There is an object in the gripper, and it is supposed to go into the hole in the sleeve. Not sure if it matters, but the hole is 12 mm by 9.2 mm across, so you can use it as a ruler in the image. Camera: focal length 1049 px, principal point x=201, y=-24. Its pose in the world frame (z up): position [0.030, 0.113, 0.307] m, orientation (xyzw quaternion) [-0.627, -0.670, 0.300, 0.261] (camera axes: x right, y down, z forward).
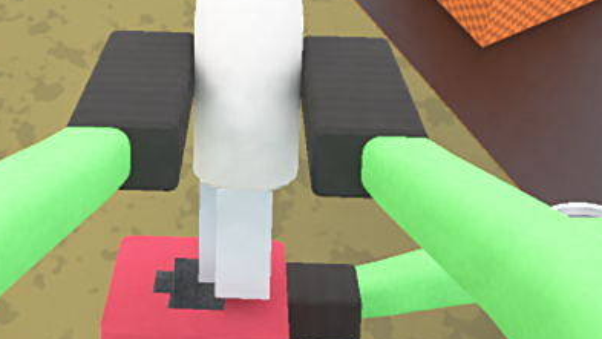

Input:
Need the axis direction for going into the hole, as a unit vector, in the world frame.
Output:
[0.47, 0.00, -0.88]
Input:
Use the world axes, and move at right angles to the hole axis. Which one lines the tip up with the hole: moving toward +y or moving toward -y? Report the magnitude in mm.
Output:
5.6 mm -y
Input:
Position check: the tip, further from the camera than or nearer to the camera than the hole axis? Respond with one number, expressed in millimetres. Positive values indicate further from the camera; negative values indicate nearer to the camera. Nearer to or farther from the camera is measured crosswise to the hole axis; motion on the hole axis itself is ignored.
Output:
-0.2
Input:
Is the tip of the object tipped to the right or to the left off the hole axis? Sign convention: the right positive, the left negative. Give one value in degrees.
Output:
0
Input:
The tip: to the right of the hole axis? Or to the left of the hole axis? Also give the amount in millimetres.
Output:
5.6 mm right
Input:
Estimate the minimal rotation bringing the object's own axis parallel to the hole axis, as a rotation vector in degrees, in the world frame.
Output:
[0, 0, 0]
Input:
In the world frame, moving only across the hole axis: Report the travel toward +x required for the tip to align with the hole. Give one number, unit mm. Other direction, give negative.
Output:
0.1
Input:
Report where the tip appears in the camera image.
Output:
x=242, y=274
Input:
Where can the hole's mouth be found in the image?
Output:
x=198, y=283
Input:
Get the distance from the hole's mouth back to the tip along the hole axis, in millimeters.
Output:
1.5
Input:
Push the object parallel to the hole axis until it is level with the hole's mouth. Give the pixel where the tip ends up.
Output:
x=242, y=284
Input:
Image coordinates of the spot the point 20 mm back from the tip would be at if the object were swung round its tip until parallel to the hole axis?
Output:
x=246, y=128
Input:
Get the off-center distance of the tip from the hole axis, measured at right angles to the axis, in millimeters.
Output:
5.6
